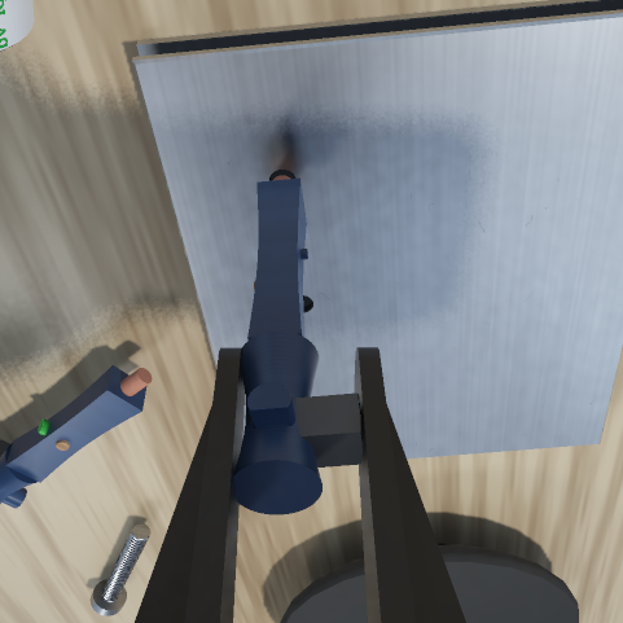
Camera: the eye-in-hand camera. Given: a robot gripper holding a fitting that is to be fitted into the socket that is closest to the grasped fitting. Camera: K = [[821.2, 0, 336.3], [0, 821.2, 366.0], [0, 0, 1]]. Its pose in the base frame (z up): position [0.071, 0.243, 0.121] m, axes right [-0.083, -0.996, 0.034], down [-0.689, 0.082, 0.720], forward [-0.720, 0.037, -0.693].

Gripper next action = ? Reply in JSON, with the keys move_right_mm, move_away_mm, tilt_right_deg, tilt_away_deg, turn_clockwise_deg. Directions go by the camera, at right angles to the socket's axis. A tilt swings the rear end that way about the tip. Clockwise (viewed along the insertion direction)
{"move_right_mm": 0.0, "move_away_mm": 0.0, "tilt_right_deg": 0, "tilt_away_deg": 0, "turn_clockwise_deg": 0}
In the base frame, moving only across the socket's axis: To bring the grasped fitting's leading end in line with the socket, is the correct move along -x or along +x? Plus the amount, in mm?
0 mm
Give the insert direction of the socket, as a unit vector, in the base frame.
[0.00, 0.00, -1.00]
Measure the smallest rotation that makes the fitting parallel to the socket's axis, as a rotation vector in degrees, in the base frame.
[0, 0, 0]
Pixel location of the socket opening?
(282, 181)
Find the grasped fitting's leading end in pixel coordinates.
(282, 184)
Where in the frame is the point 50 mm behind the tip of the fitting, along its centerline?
(278, 421)
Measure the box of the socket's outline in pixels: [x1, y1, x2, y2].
[270, 170, 295, 191]
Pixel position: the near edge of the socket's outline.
(283, 170)
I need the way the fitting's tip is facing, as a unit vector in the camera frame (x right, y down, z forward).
[-0.03, -0.72, 0.70]
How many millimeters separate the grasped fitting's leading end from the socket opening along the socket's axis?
1 mm
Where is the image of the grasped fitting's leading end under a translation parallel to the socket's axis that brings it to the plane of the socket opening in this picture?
(282, 181)
